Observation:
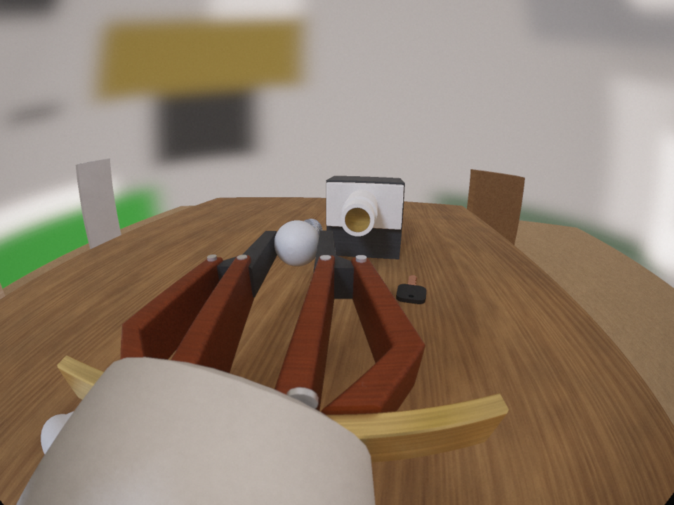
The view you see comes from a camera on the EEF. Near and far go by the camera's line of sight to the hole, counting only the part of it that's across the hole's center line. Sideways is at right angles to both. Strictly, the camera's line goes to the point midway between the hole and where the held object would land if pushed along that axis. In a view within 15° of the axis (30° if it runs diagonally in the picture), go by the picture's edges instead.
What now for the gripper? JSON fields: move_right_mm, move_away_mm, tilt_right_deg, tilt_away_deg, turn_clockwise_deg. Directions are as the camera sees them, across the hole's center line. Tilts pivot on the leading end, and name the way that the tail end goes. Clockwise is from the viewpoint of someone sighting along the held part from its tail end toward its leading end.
{"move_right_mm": 24.3, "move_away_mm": -23.4, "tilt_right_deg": 2, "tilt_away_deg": 3, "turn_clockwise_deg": 0}
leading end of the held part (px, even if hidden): x=311, y=229
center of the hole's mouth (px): x=357, y=220
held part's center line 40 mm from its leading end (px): x=294, y=246
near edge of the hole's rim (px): x=364, y=209
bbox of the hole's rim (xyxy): [344, 207, 370, 232]
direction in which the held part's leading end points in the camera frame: [0.16, -0.29, 0.94]
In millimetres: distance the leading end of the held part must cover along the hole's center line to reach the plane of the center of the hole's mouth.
Unclear from this far: probably 0 to 6 mm. A closer look would help.
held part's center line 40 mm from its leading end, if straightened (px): x=295, y=249
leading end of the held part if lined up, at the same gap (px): x=357, y=220
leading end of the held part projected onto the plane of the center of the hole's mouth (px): x=311, y=229
